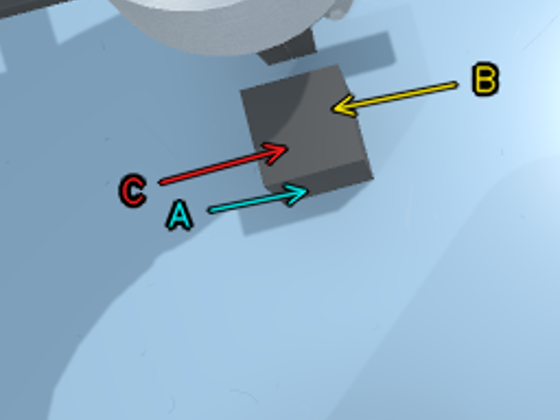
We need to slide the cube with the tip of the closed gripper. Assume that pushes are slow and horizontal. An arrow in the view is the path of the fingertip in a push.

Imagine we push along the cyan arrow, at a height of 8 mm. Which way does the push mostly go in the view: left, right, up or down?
right

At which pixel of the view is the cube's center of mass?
[309, 136]

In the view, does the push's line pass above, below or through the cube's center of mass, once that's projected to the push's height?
Below it

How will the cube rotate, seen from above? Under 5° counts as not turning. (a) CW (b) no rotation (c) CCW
c
